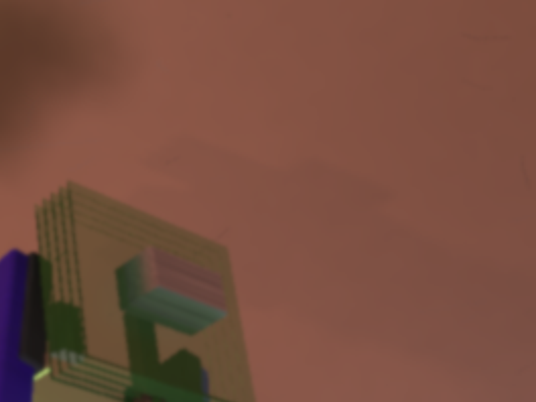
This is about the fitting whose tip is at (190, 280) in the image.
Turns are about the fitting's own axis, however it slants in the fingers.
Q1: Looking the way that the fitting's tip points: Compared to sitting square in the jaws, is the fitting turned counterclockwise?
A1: No
